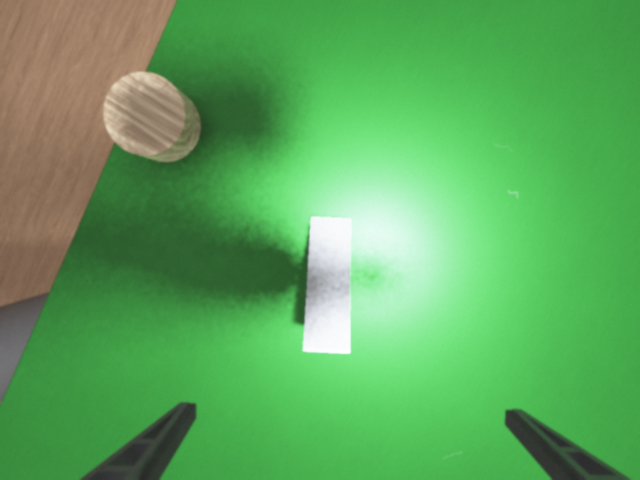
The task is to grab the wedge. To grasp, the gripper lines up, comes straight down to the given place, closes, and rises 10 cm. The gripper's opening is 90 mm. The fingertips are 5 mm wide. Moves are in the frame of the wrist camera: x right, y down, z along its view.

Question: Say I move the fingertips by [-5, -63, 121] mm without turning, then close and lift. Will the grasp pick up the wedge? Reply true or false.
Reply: false

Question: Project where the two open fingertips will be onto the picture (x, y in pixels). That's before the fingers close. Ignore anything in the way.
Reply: [255, 219] and [397, 222]

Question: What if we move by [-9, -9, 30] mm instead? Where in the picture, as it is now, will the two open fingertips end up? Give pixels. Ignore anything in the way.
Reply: [200, 347] and [439, 352]

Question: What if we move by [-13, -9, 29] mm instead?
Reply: [188, 348] and [429, 353]

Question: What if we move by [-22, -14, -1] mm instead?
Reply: [120, 364] and [430, 370]

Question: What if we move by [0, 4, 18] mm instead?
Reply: [214, 397] and [477, 402]

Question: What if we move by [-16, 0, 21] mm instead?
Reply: [172, 381] and [427, 386]

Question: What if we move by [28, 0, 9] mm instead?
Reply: [294, 396] and [576, 402]

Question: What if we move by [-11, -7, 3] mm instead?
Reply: [164, 383] and [463, 389]
